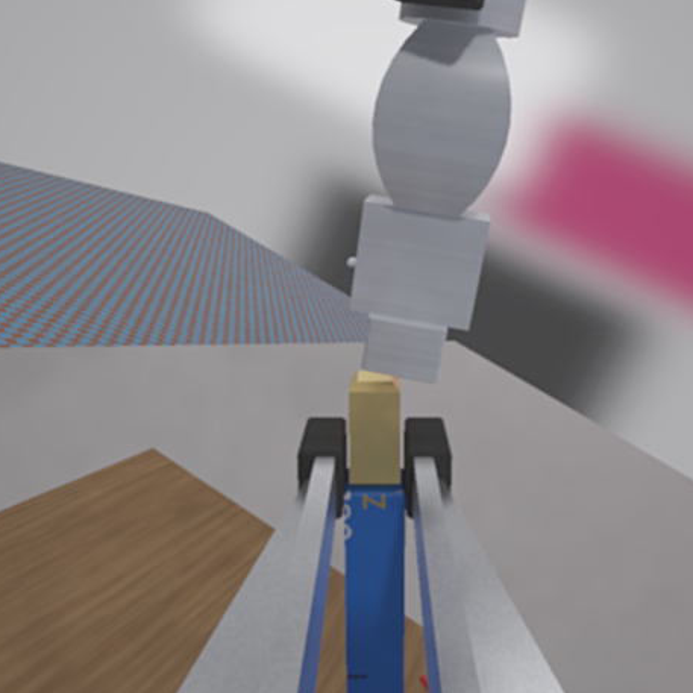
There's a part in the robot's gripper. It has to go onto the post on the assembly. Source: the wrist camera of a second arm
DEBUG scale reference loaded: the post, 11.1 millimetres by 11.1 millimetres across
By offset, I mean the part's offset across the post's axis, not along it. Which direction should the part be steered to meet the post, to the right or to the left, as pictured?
It should be steered to the left.
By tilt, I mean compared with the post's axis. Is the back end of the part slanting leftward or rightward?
It slants rightward.
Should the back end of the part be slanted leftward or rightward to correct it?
It should be slanted leftward.
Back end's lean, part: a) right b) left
a
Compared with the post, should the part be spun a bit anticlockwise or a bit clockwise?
anticlockwise
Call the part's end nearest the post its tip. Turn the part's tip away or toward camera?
toward
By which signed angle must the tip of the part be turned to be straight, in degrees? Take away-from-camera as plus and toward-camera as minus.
-8°
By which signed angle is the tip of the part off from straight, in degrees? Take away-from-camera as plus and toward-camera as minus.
+8°
